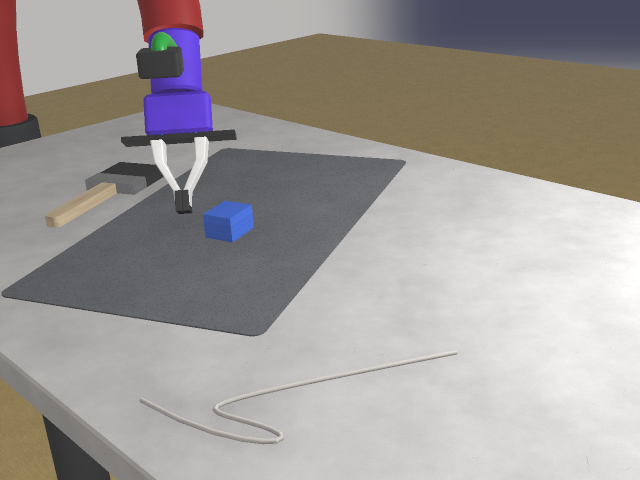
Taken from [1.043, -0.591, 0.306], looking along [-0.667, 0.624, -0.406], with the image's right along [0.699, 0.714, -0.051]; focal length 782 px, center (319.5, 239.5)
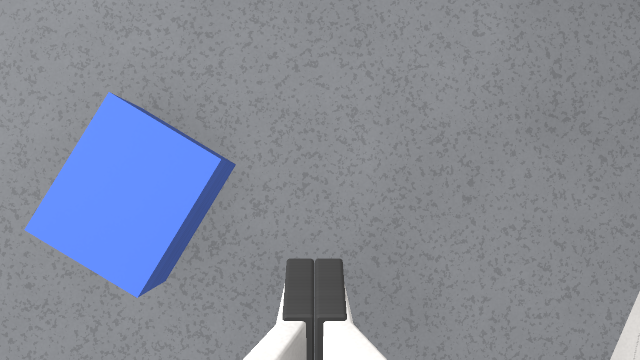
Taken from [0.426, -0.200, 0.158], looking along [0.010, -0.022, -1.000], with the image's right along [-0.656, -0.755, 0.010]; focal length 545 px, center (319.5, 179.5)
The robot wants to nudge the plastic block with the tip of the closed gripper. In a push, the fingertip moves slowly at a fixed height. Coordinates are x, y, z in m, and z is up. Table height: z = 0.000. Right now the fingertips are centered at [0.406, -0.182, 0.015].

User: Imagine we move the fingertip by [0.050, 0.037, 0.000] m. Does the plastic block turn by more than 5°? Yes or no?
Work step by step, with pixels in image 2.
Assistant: The push goes from [314, 293] to [81, 242].
In image 2, it goes mostly left.
The center of mass is at [139, 194].
The push's line passes below the center of mass.
Pushing left, below the center of mass, turns it clockwise.
Answer: Yes

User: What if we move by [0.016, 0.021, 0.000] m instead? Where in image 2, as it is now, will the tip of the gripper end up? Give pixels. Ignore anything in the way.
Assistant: [212, 300]

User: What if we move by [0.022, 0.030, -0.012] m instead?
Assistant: [182, 296]

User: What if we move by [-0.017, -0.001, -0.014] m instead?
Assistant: [355, 326]

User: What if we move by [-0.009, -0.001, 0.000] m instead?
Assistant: [338, 315]
